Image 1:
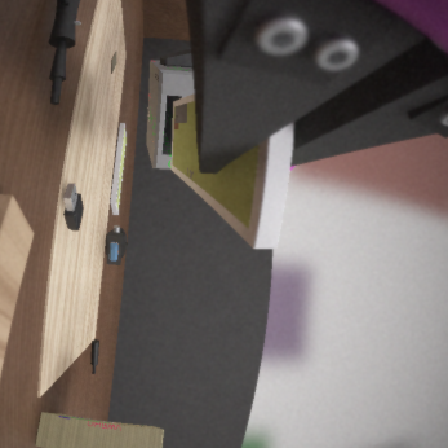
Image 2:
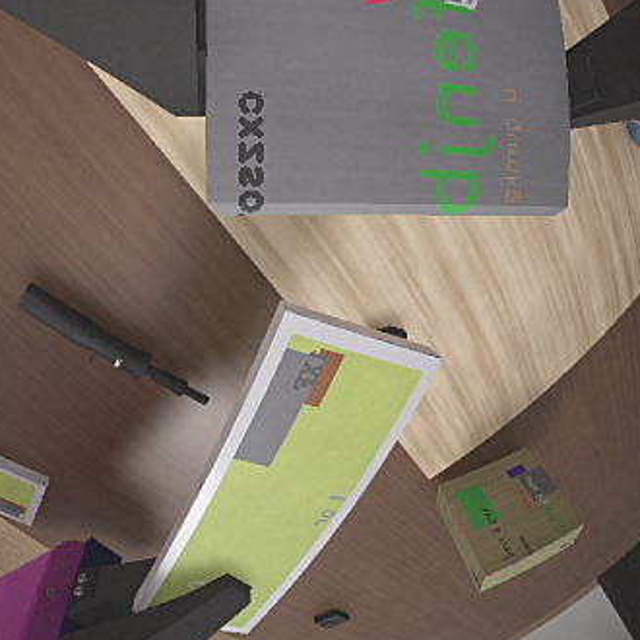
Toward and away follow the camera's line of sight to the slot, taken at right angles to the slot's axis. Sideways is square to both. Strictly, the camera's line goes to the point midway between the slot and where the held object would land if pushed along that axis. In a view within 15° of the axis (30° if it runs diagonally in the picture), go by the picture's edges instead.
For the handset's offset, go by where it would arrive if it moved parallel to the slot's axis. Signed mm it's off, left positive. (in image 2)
4.7 mm

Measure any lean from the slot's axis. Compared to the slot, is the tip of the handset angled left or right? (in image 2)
Right.

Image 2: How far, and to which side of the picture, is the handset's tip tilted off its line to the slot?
18.9° to the right

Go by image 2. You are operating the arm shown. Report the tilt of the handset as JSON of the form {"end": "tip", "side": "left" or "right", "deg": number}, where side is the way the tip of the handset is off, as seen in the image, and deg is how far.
{"end": "tip", "side": "right", "deg": 18.9}
